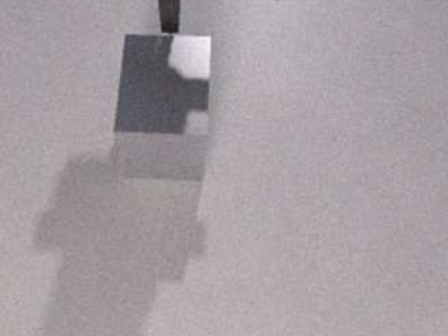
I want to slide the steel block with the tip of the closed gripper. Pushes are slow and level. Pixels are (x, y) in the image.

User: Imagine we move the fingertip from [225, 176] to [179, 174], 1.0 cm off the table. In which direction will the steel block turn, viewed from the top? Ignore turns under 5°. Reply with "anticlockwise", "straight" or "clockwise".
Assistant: clockwise
